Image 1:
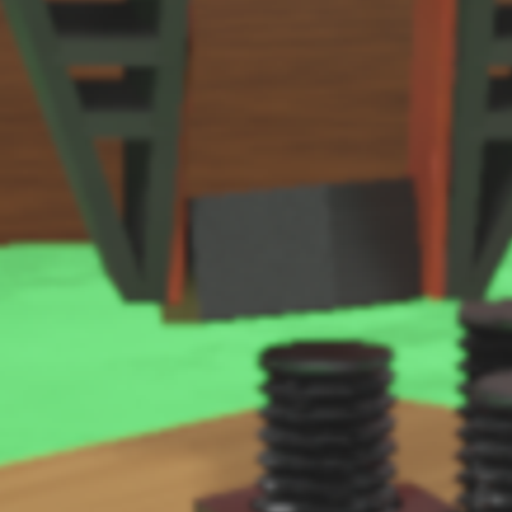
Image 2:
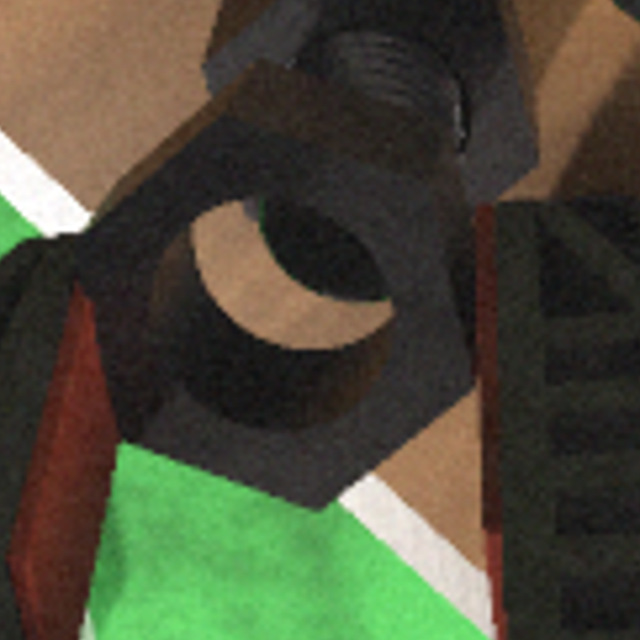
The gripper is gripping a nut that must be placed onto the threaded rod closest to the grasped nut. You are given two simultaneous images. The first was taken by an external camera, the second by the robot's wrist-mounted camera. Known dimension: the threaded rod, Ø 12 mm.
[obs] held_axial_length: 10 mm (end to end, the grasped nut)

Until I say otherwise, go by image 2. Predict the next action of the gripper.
Swing the nut's back end 6° to the right and 9° away from the viewer, pivoting on its leading end. Move the nut 2.8 mm to the right. Then guide it straight on.
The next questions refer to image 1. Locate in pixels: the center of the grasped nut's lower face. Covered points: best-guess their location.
(292, 315)
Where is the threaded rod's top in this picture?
(326, 349)
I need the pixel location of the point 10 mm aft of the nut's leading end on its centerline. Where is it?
(281, 191)
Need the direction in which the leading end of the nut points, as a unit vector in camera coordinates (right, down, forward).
[0.10, 0.99, -0.12]
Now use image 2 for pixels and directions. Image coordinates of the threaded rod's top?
(357, 220)
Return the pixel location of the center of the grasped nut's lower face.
(304, 242)
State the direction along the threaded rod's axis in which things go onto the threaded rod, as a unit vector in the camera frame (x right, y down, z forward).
[0.07, -0.34, 0.94]
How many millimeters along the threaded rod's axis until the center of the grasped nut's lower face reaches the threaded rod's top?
2.8 mm
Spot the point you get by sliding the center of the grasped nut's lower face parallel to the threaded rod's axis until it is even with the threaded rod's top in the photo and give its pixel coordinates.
(309, 216)
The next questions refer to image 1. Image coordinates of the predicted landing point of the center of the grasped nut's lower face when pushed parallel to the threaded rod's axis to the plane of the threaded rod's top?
(292, 349)
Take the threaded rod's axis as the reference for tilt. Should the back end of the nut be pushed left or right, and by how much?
Right, 6°
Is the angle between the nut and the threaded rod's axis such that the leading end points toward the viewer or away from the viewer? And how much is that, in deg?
Toward, 9°
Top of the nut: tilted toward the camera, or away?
Away
